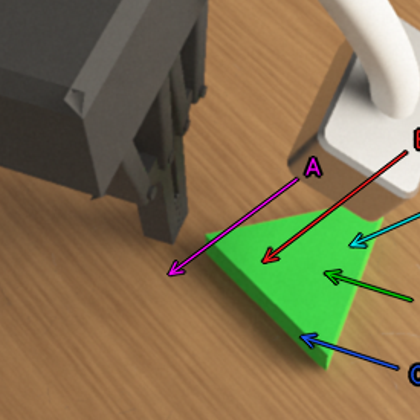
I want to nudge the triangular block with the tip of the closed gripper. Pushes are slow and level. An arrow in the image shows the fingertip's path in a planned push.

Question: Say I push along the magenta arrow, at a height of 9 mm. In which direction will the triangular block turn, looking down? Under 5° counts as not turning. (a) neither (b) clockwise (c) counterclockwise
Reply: c
